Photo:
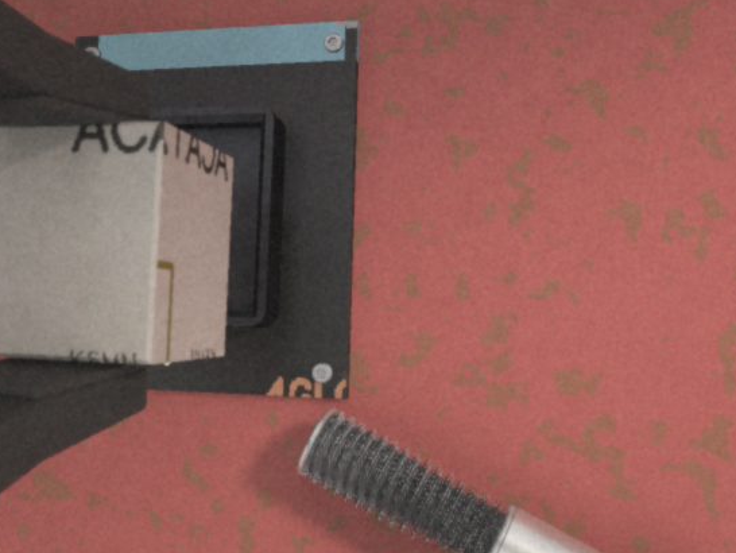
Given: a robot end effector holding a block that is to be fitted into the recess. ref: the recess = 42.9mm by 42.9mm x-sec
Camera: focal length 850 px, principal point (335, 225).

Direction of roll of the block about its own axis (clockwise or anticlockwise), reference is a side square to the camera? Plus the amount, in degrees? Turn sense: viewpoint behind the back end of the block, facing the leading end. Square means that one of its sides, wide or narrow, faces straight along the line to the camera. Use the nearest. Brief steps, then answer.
Across its leading end, its midline runs from (133, 347) to (144, 163)
Square to the camera, that would run from (122, 346) to (155, 163)
So it's rolled about 8° anticlockwise
Final answer: Anticlockwise, 8 degrees
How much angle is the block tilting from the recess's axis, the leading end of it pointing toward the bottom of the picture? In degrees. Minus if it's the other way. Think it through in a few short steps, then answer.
Leading end at (139, 254)
30 mm back along its center line: (53, 240)
If it were straight, that would be at (53, 233)
The difference has a component of 6.7 px toward the bottom of the picture
At about 6.39 px/mm, that's 6.7 / 6.39 = 1.0 mm
Its back end leans asin(1.0 / 30) = 2° that way, so its leading end points toward the top of the picture
Final answer: -2
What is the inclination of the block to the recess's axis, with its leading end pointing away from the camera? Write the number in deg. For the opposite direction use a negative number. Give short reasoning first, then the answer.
If it were straight, the block would be seen about 27° from end-on
It's seen about 26° from end-on
Its back end leans 27 - 26 = 1° nearer to the camera, so its leading end points further from the camera
Final answer: 1
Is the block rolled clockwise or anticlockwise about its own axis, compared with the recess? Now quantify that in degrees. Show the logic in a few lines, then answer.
Across its leading end, its midline runs from (133, 347) to (144, 163)
Matched to the recess, that would run from (134, 348) to (143, 163)
So it's rolled about 1° clockwise
Final answer: Clockwise, 1 degree
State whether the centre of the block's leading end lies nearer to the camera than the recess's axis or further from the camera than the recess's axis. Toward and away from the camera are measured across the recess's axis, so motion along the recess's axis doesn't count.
Nearer
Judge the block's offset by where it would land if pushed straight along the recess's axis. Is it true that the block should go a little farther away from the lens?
Yes
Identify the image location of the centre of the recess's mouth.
(165, 214)
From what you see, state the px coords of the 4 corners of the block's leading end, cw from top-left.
(62, 163), (231, 162), (222, 352), (49, 344)
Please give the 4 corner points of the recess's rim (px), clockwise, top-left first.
(87, 125), (259, 119), (250, 310), (73, 306)
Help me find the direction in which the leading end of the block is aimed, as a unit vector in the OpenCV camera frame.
[0.23, 0.11, 0.97]
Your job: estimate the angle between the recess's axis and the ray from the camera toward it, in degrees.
26 degrees
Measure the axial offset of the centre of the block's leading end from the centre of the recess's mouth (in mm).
28.1 mm
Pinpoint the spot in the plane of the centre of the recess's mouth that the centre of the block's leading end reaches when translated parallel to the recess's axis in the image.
(196, 268)
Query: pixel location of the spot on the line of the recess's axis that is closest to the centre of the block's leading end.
(104, 191)
